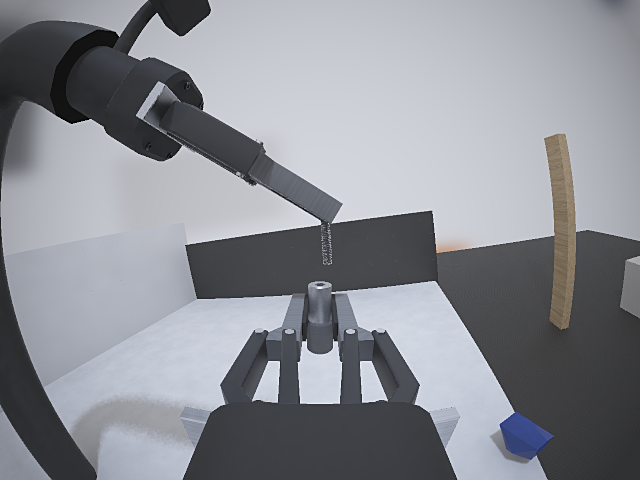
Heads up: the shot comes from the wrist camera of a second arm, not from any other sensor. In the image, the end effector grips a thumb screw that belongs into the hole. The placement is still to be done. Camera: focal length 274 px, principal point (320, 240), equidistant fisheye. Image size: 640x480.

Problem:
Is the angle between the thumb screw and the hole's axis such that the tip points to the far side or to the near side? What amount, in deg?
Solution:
far side, 4°
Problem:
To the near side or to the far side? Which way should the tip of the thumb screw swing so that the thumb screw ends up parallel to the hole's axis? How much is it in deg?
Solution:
near side, 4°
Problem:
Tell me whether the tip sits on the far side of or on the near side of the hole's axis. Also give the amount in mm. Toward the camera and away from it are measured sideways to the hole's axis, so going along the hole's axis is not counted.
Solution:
Unclear from this view: somewhere between 0 mm and 10 mm to the far side. A closer look or another angle would help.
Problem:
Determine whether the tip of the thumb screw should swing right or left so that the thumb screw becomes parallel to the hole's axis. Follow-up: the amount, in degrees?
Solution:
left, 4°
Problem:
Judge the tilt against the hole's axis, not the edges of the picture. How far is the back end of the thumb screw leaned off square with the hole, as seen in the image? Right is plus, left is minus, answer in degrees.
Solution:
-4°
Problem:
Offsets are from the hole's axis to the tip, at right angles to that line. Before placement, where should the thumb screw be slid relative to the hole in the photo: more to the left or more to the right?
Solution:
It should be slid more to the left.
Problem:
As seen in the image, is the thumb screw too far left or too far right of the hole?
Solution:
Too far right
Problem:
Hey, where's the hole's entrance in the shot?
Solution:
(319, 284)
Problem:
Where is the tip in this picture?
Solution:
(327, 263)
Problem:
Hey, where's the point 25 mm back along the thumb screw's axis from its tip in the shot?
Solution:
(325, 224)
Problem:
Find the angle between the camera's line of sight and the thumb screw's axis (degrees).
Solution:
74°
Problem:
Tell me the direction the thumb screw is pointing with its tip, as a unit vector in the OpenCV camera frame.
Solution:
[0.07, 0.98, 0.19]
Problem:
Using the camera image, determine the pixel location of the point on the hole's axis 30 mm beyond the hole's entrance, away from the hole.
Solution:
(319, 238)
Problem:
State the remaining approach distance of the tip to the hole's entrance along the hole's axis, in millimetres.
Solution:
13 mm
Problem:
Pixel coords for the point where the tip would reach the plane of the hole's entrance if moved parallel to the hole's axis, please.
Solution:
(327, 283)
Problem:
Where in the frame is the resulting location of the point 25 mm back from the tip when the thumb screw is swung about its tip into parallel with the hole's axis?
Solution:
(327, 224)
